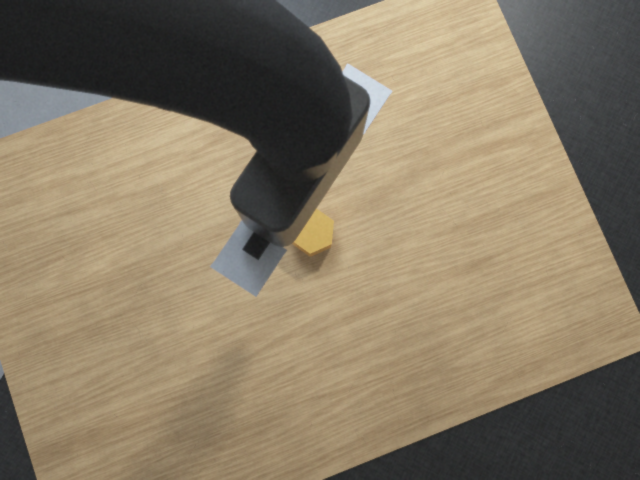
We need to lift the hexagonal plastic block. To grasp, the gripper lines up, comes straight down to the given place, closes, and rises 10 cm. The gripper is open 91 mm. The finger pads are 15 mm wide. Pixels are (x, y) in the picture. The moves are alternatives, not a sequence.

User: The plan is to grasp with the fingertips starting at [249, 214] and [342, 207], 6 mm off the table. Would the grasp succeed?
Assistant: No

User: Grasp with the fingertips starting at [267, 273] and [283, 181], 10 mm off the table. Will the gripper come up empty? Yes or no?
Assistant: Yes

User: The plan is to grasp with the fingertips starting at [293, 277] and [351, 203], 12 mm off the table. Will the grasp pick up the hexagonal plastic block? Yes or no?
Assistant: Yes

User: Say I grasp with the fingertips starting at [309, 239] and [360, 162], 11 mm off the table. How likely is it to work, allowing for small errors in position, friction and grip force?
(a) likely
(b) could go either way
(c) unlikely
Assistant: c

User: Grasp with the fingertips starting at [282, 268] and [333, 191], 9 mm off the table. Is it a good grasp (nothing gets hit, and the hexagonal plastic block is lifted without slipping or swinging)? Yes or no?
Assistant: Yes

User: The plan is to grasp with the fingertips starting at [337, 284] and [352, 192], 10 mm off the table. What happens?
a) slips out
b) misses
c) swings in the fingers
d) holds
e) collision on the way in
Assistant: b
